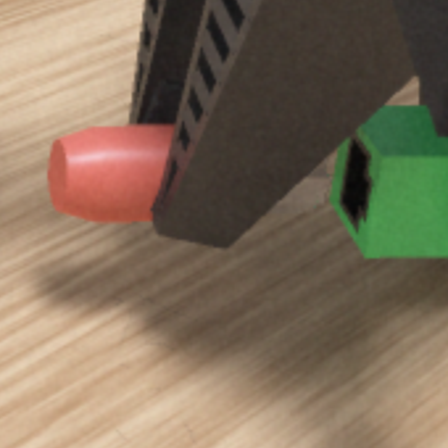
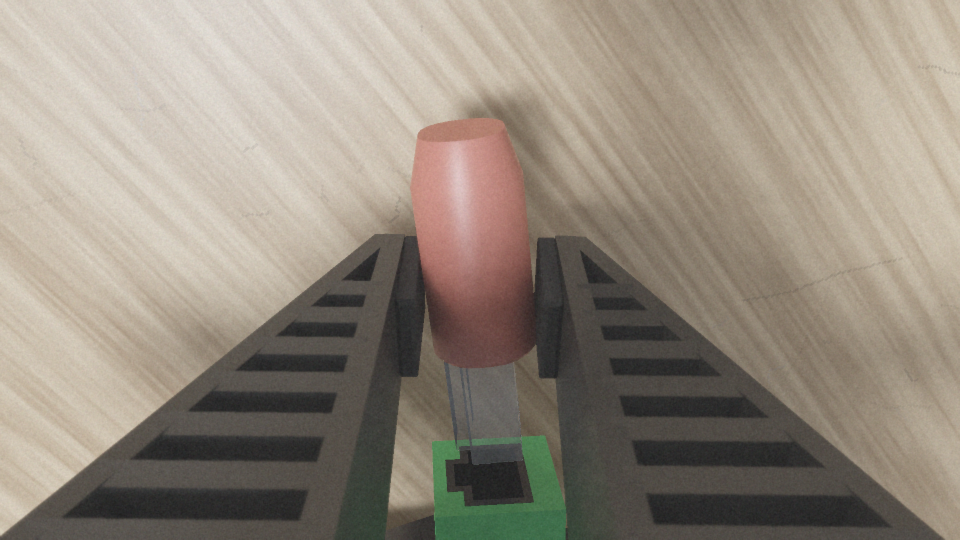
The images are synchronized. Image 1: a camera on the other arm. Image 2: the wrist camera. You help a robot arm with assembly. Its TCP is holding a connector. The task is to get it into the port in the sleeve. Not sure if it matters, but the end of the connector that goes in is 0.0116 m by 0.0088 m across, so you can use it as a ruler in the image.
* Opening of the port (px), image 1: (354, 179)
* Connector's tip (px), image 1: (314, 170)
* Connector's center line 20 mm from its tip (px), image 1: (197, 172)
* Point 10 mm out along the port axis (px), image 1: (295, 180)
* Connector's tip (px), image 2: (497, 437)
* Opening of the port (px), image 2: (494, 473)
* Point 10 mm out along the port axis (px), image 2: (494, 411)
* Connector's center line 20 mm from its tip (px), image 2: (481, 306)
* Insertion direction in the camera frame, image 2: [0.01, 0.94, 0.35]
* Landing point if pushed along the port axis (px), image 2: (497, 479)
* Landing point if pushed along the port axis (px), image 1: (355, 170)
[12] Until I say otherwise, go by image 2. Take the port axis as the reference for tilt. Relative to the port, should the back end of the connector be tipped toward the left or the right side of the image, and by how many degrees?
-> Toward the right side, 5 degrees
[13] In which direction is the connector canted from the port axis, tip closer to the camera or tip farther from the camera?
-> Farther
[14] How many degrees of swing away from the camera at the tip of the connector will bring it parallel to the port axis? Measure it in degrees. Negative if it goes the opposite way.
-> -3
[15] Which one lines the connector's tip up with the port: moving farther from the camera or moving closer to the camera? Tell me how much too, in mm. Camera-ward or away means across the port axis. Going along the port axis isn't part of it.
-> 2 mm farther
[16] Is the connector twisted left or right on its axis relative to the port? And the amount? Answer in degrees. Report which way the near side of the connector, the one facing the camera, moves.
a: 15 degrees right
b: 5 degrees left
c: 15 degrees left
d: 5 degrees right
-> b
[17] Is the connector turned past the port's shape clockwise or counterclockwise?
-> clockwise
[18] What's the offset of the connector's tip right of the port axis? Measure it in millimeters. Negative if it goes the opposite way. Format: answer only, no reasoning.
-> 0
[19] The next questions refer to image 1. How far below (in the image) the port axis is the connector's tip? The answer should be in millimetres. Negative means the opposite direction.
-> -2
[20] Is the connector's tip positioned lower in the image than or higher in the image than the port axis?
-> Higher
